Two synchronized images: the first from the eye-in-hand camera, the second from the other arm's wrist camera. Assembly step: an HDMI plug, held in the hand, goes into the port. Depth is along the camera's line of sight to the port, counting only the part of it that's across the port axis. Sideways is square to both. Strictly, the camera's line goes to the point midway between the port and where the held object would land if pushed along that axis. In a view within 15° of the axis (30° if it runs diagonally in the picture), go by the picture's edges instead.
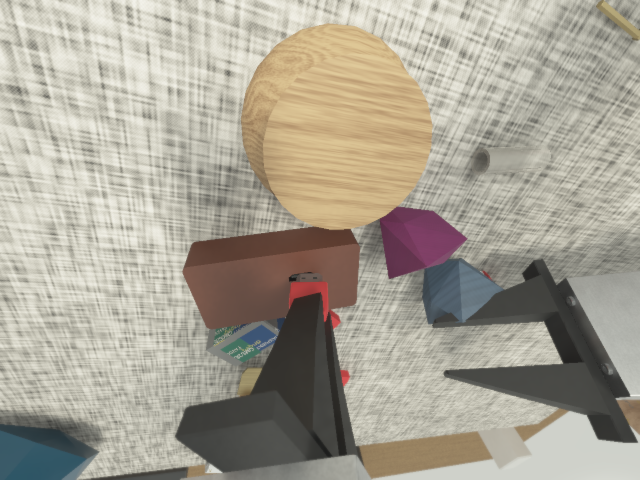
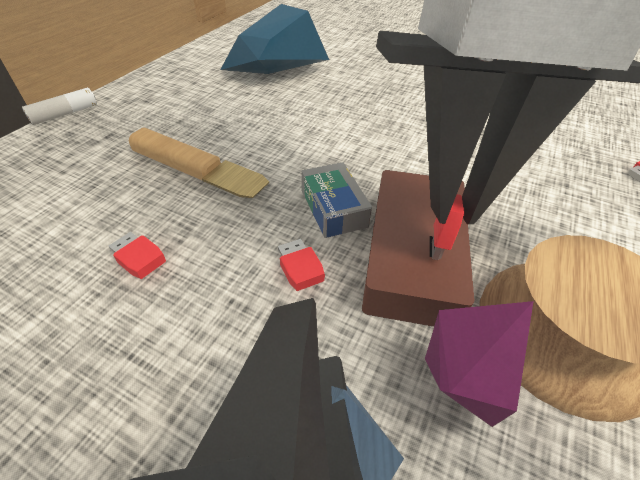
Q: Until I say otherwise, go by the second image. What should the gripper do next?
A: Tilt the HDMI plug's back end 10° toward the viewer, pivoting on its leading end. Shift the HDMI plug 1.5 mm to the left and 4.0 mm away from the viewer. Then slide it straight in.

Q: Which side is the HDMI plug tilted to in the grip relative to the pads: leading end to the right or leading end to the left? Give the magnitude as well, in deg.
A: Left, 1°

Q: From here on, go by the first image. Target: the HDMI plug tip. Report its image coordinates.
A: [309, 276]

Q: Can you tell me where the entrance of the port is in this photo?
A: [301, 276]

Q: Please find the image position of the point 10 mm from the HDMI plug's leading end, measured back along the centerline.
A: [309, 288]

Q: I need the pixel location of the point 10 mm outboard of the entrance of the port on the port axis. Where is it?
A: [304, 289]

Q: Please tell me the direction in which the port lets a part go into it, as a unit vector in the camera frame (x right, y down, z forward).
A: [-0.18, -0.57, 0.80]

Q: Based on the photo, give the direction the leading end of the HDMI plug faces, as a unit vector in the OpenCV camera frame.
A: [-0.01, -0.53, 0.85]

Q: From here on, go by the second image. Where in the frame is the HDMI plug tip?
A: [436, 251]

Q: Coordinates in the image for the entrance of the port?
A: [434, 246]

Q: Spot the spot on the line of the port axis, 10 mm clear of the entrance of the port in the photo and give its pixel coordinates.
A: [439, 233]

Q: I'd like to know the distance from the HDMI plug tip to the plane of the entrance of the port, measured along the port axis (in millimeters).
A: 1.2 mm

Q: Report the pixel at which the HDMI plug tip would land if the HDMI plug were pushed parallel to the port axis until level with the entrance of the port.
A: [435, 253]

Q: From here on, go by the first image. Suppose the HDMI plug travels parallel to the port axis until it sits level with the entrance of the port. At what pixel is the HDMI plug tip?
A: [309, 274]

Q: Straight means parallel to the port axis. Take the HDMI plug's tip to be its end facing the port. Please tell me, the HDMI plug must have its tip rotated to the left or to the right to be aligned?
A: To the left.

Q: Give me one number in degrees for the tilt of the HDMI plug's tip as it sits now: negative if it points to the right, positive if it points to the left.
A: -9°
